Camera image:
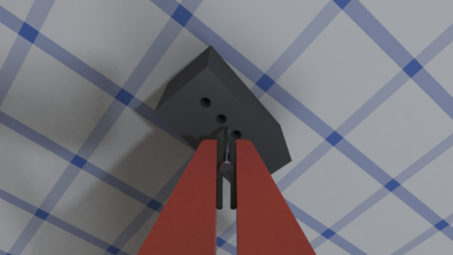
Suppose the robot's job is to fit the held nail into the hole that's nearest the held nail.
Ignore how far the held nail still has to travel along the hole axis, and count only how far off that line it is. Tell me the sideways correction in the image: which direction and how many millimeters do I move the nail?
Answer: Left, 2 mm
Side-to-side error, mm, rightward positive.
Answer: 2 mm
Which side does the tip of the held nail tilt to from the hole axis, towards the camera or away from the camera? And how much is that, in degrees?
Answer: 0.0°
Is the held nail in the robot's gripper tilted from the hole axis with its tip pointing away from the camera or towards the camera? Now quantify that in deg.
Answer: 0.0°
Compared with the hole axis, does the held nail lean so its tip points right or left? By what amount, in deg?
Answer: 0.0°
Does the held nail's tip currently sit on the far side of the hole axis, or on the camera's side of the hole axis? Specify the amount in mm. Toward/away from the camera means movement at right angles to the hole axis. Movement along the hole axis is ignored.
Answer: 2 mm to the far side
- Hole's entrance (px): (221, 119)
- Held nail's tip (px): (226, 126)
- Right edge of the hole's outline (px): (226, 119)
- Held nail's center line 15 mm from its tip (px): (226, 148)
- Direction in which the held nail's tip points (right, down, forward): [0.00, -0.47, 0.88]
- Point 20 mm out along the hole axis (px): (220, 149)
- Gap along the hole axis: 1 mm
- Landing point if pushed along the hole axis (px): (226, 124)
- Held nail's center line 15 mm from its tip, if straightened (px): (226, 148)
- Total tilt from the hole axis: 0.0°
